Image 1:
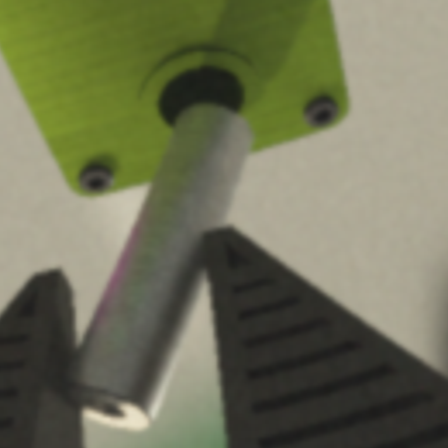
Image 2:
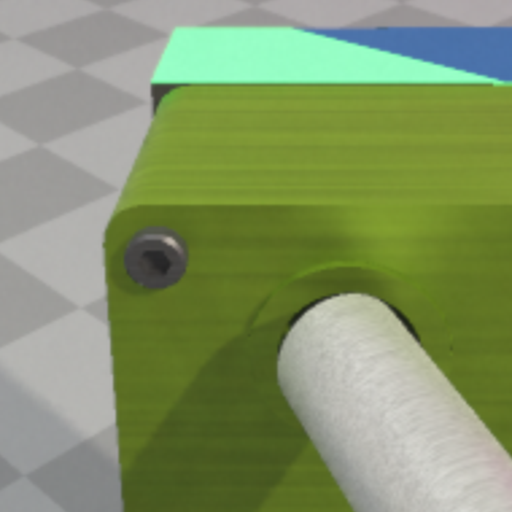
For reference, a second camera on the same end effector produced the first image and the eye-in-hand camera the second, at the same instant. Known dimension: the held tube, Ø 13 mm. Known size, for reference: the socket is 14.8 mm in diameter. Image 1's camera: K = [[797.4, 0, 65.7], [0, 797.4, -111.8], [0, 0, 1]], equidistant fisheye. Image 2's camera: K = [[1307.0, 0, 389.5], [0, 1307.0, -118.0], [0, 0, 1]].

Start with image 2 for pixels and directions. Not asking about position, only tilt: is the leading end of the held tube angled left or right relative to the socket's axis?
left

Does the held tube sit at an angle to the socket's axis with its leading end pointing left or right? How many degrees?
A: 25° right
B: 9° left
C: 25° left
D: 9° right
C

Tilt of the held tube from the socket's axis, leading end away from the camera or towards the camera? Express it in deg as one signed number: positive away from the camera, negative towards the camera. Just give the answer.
4

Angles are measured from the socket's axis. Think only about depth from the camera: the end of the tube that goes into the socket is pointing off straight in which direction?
Away from the camera

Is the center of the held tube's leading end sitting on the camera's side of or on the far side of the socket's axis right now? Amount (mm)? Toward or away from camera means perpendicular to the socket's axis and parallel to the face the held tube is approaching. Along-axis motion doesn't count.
3 mm to the camera's side
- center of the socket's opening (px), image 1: (201, 101)
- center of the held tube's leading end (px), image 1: (214, 131)
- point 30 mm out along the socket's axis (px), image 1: (232, 236)
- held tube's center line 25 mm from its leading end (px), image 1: (168, 255)
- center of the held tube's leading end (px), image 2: (340, 355)
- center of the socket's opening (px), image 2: (350, 356)
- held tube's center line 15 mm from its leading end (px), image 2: (405, 447)
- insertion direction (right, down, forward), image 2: [0.02, -0.27, 0.96]
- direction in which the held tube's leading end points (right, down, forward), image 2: [-0.41, -0.22, 0.88]
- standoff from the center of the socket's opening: 5 mm
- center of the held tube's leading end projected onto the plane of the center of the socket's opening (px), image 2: (342, 327)
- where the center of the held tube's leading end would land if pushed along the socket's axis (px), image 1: (210, 114)

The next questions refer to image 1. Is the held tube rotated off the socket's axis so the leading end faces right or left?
right

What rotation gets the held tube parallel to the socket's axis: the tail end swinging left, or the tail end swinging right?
right
